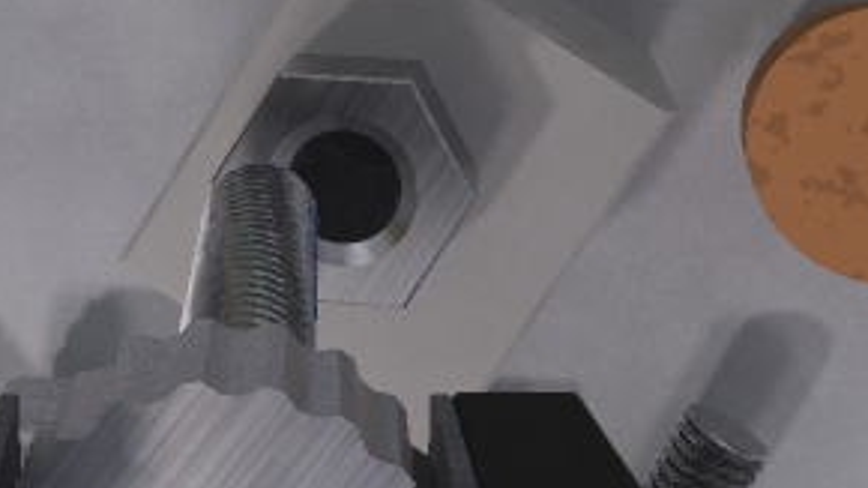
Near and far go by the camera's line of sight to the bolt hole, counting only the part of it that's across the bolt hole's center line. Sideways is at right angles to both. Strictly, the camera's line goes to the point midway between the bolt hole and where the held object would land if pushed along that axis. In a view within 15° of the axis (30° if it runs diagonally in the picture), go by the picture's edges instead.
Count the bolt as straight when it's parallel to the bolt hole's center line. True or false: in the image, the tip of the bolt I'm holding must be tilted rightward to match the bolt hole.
True
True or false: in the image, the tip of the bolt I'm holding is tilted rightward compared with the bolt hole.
False
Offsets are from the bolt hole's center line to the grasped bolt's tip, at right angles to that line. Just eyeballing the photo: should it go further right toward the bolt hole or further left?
It should go further right.
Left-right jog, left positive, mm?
-6.2 mm
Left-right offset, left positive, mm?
6.2 mm
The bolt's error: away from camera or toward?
Away from the camera.
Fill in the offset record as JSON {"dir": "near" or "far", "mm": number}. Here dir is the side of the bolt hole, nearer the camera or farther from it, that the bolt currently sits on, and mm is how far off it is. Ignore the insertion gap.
{"dir": "far", "mm": 3.9}
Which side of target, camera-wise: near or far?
Far.
